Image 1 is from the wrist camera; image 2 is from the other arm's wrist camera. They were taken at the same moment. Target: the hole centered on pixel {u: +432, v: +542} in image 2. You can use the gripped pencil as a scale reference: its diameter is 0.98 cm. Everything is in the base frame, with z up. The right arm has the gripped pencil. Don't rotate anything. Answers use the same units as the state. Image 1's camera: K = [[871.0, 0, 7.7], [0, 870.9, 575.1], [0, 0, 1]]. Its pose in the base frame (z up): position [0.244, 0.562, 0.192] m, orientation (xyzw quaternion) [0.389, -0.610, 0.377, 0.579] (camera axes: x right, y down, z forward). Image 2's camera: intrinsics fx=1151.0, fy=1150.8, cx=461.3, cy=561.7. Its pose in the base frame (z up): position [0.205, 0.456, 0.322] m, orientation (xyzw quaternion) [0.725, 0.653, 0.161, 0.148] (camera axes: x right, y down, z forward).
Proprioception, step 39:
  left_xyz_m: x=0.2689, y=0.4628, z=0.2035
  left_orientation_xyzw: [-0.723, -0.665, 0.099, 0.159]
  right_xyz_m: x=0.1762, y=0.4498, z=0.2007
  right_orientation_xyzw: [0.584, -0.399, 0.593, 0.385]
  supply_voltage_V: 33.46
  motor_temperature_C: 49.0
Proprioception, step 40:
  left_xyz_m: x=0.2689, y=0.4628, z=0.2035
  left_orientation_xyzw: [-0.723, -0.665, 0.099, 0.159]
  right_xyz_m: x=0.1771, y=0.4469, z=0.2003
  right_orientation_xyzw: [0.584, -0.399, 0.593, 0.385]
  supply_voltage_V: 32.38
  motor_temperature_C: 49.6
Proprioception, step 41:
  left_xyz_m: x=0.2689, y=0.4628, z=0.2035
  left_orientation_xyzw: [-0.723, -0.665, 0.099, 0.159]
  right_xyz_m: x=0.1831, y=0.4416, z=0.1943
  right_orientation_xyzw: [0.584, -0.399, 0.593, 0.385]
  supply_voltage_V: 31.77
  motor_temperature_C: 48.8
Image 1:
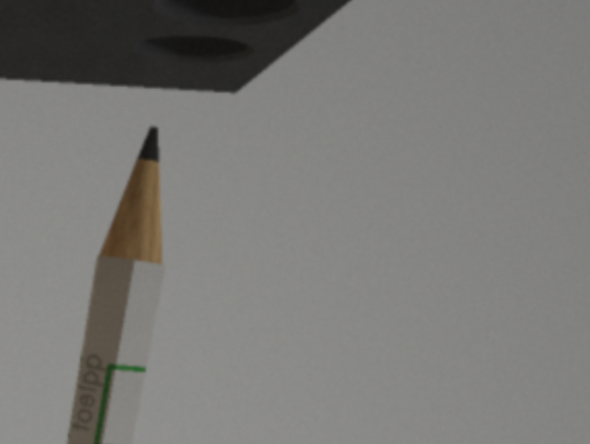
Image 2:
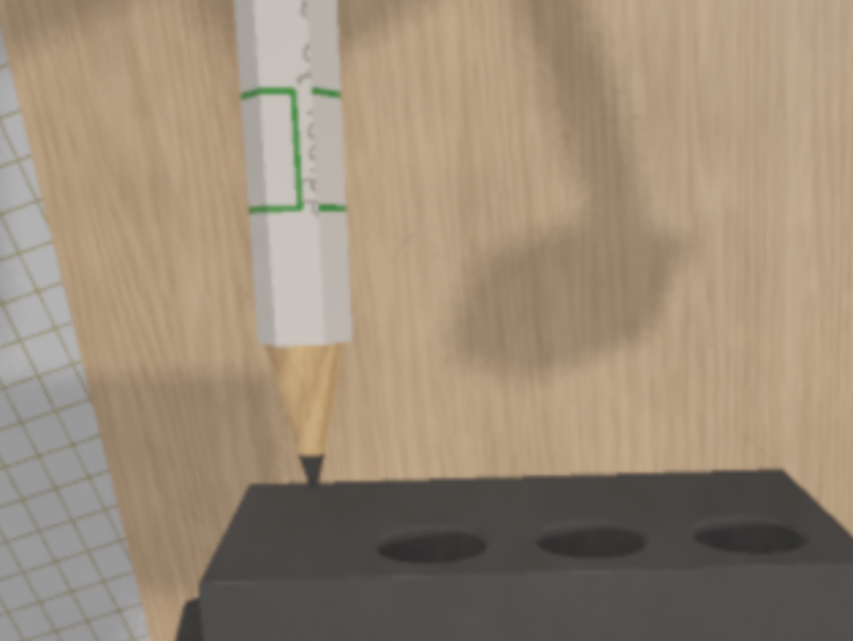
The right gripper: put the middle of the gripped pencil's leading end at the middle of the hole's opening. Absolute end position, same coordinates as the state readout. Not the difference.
x=0.1899, y=0.4537, z=0.1968
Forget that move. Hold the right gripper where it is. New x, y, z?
x=0.1831, y=0.4416, z=0.1943
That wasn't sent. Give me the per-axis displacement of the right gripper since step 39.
x=0.0069, y=-0.0082, z=-0.0064
